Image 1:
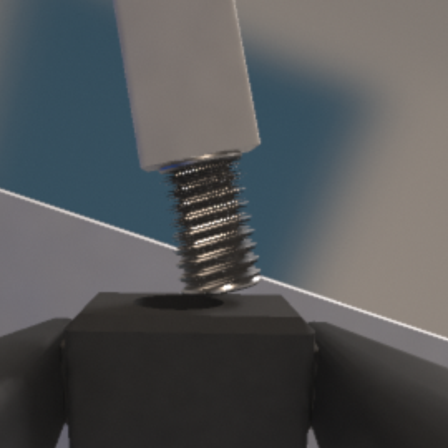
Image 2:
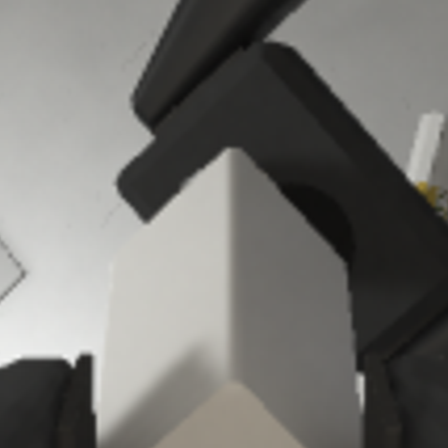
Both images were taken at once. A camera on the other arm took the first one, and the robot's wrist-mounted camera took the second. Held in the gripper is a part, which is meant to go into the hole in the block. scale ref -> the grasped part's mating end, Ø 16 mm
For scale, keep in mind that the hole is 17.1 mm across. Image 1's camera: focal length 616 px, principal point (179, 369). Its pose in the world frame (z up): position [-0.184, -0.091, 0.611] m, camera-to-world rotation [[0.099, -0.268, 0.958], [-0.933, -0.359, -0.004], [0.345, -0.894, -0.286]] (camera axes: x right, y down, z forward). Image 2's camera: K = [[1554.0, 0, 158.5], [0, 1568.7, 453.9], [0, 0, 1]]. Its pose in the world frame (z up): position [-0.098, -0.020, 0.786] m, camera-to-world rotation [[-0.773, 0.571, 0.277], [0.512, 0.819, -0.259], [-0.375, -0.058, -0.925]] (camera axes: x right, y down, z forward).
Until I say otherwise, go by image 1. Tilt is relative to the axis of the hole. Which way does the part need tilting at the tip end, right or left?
Left
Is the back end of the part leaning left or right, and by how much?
Left, 11°
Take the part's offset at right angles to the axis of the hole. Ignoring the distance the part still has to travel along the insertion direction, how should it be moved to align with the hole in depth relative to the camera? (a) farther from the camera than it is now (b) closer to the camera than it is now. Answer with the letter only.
b
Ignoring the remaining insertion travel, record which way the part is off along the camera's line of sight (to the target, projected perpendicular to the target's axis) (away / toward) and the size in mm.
Away, 3.5 mm
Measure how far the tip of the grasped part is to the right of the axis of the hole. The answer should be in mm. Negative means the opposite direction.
8.2
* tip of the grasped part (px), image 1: (221, 288)
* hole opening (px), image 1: (178, 301)
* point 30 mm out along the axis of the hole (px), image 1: (180, 130)
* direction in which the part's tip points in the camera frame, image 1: [0.19, 0.95, 0.27]
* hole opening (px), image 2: (290, 248)
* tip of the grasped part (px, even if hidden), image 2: (228, 219)
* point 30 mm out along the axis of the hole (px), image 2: (264, 273)
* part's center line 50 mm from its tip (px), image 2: (228, 329)
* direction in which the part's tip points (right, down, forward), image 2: [0.04, -0.36, 0.93]
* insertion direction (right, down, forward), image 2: [0.18, -0.22, 0.96]
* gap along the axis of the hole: 2.2 mm
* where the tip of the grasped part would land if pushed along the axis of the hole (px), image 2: (231, 218)
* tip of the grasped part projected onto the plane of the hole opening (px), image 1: (221, 299)
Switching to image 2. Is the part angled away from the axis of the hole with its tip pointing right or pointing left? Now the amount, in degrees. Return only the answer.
left, 8°
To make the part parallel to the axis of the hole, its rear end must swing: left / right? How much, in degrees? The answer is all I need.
left, 8°
